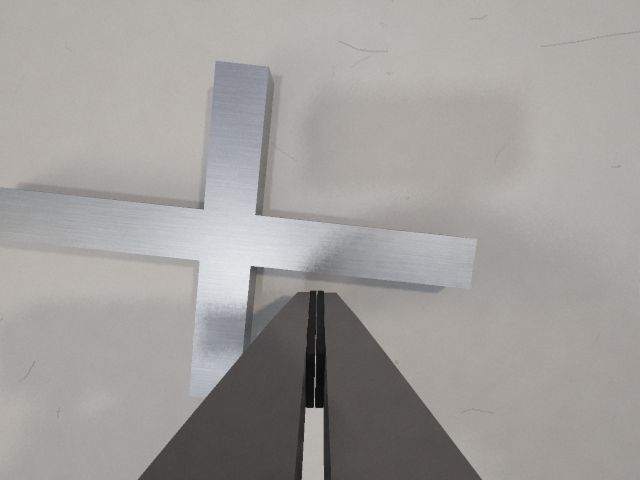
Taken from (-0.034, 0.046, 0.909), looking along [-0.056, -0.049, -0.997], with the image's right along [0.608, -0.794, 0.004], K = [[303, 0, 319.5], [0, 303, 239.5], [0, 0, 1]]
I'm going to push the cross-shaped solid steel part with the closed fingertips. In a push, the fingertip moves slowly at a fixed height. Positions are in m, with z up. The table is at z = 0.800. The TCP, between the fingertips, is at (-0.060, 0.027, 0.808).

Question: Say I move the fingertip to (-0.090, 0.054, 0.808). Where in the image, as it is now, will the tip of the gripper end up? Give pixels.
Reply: (199, 333)

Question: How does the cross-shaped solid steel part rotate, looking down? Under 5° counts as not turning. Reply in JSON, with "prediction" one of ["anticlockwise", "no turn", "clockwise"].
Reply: {"prediction": "clockwise"}

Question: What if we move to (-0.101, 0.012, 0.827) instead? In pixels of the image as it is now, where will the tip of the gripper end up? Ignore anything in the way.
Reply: (269, 474)
